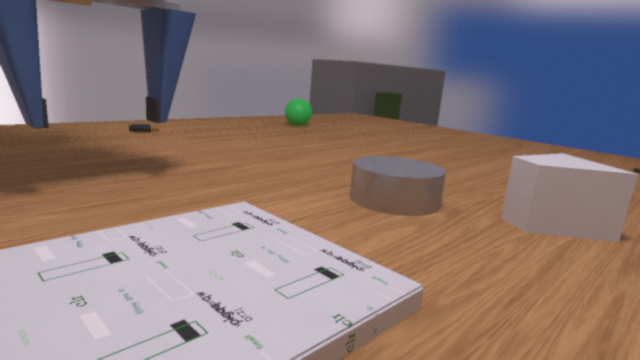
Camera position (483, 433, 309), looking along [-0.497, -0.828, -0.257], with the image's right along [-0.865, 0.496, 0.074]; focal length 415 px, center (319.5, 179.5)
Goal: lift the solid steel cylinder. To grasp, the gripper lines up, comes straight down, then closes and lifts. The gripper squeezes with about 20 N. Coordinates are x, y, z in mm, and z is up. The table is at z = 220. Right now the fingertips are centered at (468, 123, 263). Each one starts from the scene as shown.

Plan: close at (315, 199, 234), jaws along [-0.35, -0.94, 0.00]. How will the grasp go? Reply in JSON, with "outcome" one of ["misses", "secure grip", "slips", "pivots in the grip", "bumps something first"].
{"outcome": "slips"}

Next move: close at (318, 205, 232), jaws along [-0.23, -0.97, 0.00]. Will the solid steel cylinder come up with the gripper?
No
